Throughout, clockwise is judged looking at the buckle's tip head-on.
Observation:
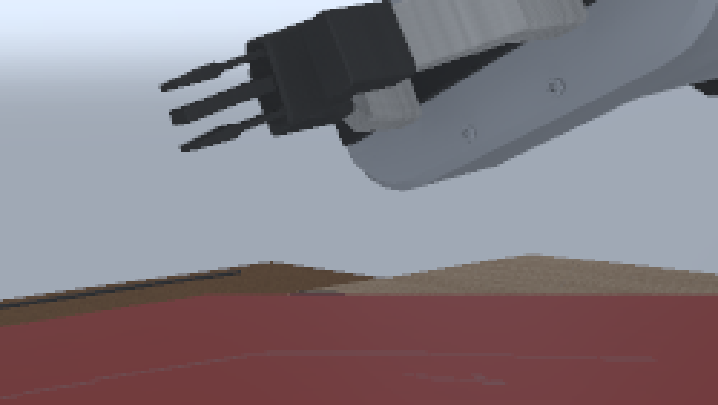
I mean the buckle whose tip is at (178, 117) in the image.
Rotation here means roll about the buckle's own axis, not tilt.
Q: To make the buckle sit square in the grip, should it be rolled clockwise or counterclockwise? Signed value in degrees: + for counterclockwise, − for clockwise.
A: 14

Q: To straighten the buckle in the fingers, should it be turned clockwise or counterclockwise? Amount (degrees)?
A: Counterclockwise, 14 deg
